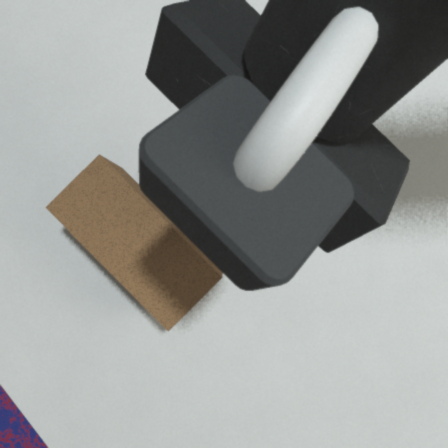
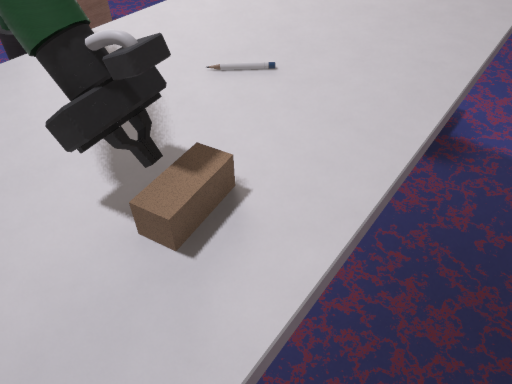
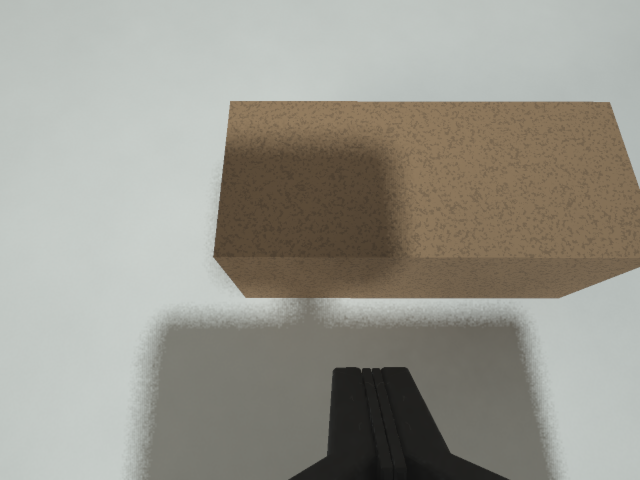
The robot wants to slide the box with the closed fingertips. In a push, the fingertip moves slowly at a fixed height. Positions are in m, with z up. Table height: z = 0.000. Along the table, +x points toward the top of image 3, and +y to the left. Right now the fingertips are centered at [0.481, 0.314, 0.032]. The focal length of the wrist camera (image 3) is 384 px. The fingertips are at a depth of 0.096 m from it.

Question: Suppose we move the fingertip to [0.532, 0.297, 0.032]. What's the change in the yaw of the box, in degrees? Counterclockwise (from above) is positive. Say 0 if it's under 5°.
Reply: 0

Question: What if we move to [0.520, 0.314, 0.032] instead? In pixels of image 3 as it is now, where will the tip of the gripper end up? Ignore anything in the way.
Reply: [363, 251]
